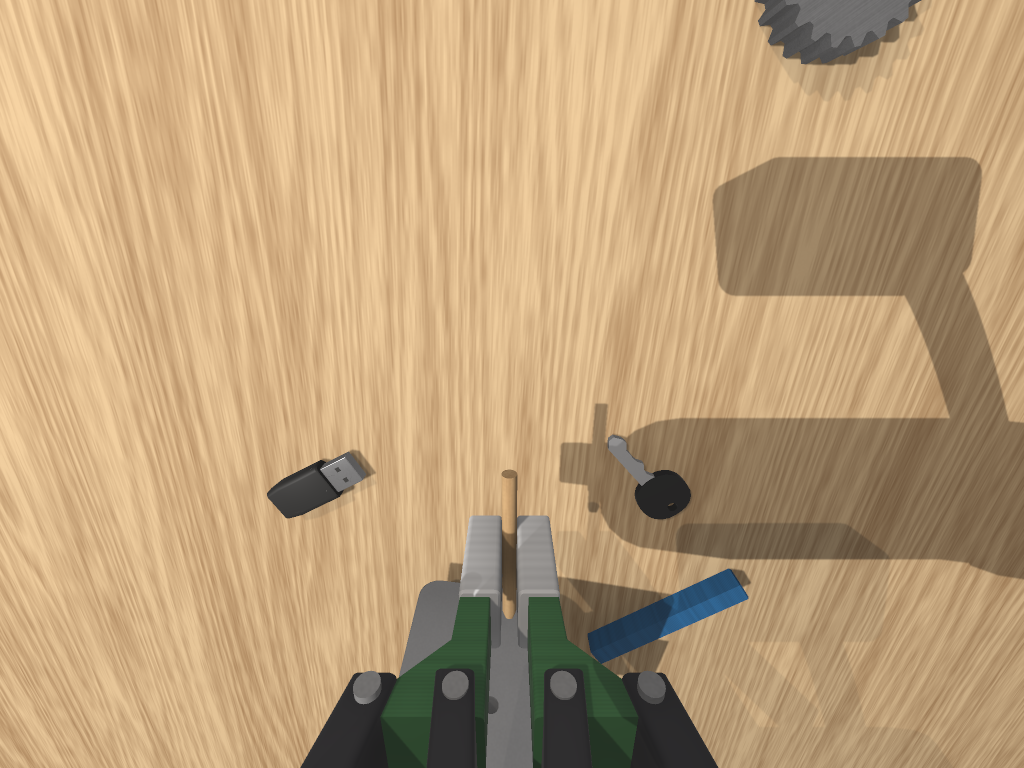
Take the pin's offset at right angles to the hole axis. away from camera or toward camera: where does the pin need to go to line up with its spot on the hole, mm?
toward camera, 2.2 mm
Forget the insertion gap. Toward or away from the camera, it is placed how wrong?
Too far away from the camera
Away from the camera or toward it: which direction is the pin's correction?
Toward the camera.
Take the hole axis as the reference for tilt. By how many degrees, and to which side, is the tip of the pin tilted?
10° to the right
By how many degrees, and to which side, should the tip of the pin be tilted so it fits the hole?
10° to the left
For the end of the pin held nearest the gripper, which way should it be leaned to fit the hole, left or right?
right
